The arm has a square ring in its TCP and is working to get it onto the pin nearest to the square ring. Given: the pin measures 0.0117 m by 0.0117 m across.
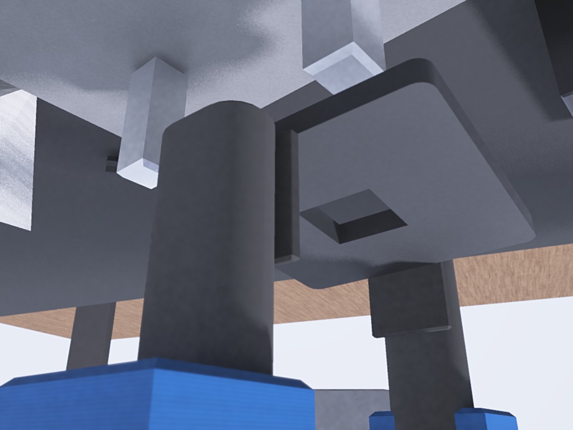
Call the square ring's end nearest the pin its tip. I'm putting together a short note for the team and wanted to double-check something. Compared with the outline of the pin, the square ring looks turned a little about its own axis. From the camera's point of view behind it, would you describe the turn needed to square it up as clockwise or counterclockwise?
Counterclockwise
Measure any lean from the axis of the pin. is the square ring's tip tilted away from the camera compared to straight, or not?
yes
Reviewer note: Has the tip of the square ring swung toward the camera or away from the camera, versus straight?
The tip has swung 6° away from the camera.
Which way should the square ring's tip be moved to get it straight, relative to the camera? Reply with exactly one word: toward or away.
toward
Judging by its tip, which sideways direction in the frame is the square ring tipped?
Right
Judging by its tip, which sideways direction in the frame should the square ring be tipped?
Left
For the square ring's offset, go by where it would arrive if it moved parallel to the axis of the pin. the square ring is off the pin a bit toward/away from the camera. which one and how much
away, 4 mm
